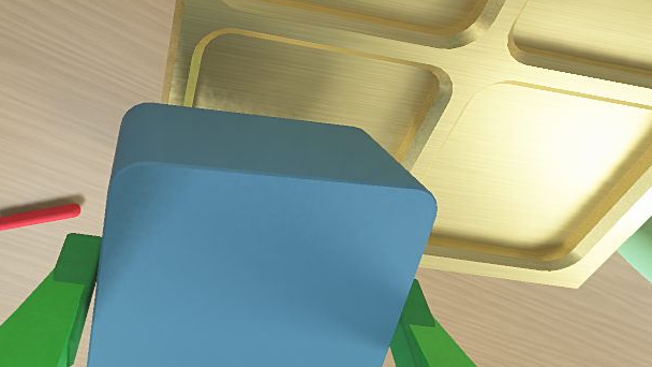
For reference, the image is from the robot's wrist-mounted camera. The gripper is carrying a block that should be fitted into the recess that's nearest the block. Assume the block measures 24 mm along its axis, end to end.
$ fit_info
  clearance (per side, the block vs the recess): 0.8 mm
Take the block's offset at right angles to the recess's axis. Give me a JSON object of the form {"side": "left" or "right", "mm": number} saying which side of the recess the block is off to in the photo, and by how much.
{"side": "left", "mm": 16}
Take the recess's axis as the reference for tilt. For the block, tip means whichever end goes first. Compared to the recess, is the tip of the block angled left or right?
Left.
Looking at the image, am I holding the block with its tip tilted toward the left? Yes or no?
Yes
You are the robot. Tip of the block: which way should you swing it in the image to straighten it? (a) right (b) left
a
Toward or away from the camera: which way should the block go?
Toward the camera
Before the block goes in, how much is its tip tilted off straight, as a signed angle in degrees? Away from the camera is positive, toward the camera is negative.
+12.5°
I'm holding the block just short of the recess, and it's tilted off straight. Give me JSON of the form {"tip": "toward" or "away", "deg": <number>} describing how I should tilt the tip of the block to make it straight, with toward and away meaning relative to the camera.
{"tip": "toward", "deg": 12.5}
